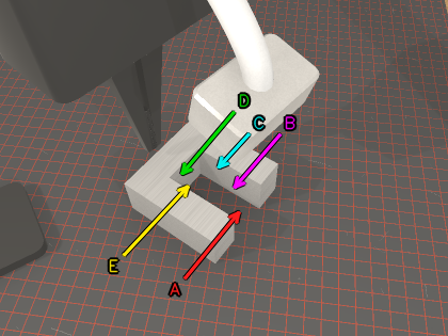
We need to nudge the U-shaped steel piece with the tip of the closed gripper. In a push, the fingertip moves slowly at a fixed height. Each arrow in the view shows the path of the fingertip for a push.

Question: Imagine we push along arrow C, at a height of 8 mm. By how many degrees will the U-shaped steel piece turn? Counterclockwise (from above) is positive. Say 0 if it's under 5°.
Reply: 0
